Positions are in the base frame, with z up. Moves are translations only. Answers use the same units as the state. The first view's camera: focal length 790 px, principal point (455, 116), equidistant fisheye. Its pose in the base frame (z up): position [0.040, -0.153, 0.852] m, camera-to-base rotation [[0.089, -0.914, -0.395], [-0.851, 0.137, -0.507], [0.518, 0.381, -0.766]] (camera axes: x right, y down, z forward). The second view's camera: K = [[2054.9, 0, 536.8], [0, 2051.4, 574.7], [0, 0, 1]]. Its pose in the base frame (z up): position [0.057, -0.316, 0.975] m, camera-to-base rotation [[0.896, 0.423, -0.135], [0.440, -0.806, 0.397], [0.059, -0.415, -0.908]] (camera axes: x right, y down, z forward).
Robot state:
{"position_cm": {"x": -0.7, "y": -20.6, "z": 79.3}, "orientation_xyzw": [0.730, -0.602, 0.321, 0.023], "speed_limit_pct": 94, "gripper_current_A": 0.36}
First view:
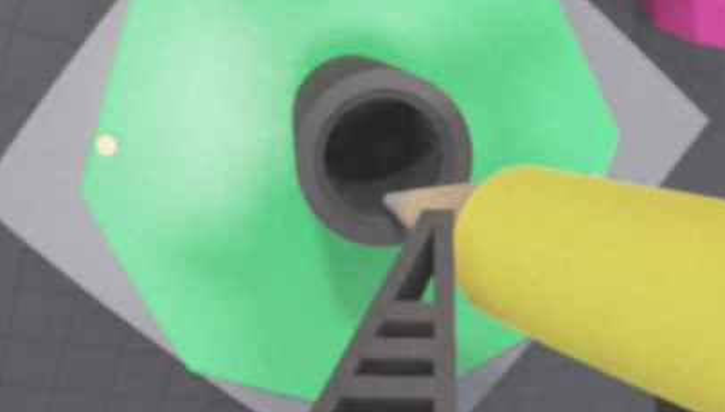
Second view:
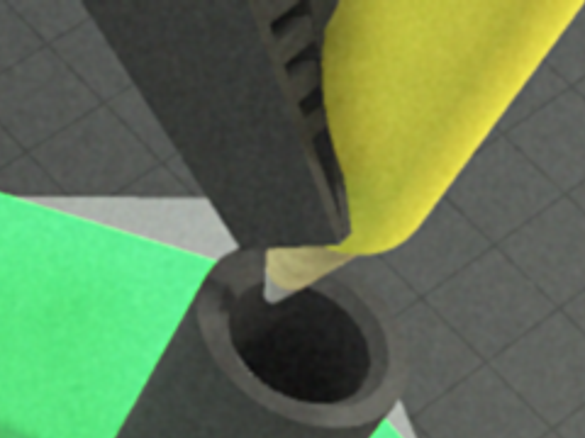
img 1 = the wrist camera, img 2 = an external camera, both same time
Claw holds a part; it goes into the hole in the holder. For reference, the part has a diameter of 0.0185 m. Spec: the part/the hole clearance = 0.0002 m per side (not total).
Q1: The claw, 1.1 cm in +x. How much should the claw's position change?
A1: {"x": 1.1, "y": 0.0, "z": 0.0}

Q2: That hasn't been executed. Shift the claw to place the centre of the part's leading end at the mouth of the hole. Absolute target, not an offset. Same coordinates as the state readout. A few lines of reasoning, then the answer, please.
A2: Now at {"x": -0.7, "y": -20.6, "z": 79.3}
Move by {"x": 0.5, "y": -0.1, "z": -0.4}
x: -0.7 + 0.5 = -0.2
y: -20.6 - 0.1 = -20.7
z: 79.3 - 0.4 = 78.9
Answer: {"x": -0.2, "y": -20.7, "z": 78.9}
